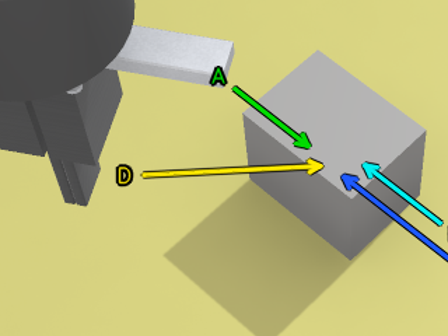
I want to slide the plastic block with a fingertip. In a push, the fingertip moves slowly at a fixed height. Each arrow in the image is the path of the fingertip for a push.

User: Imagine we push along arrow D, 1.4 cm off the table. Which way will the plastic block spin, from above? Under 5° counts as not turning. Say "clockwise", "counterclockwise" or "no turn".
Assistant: clockwise
